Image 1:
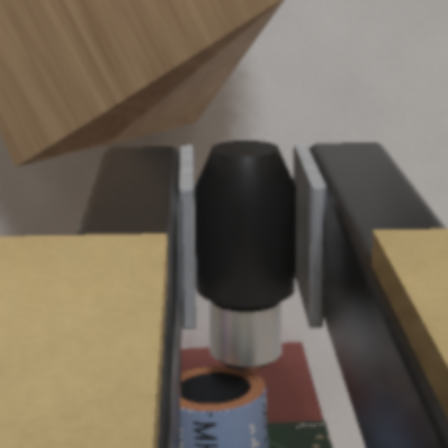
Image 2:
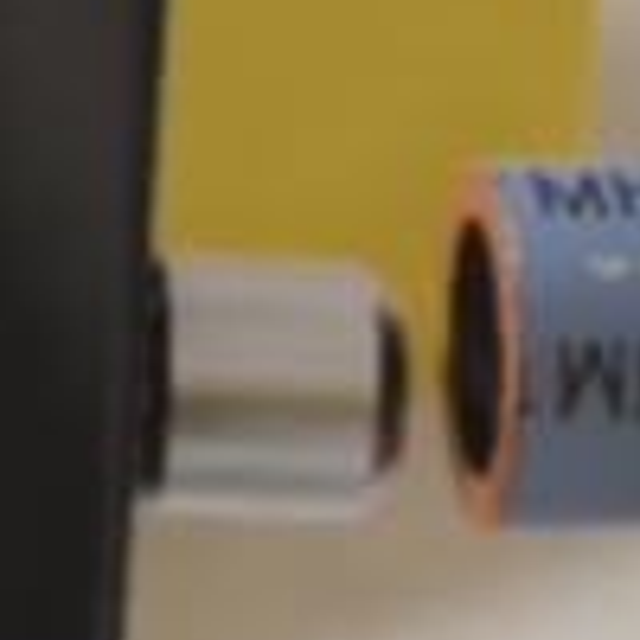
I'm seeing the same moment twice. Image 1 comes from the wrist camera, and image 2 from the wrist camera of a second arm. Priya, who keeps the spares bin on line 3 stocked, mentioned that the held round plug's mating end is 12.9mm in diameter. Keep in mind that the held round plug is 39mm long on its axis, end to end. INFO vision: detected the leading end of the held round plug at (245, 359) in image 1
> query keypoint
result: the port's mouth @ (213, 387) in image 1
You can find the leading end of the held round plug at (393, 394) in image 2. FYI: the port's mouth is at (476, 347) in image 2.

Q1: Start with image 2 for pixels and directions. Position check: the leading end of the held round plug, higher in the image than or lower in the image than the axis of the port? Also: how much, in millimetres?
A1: lower, 2.3 mm
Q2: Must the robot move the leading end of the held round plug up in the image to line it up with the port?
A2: yes
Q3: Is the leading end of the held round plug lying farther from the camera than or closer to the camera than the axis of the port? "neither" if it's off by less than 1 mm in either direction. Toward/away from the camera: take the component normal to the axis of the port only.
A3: farther
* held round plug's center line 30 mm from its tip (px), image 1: (245, 201)
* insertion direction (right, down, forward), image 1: [0.08, 0.97, 0.23]
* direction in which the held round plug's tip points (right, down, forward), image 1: [0.03, 0.96, 0.28]
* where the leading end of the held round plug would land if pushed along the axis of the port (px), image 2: (446, 393)
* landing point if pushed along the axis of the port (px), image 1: (246, 373)
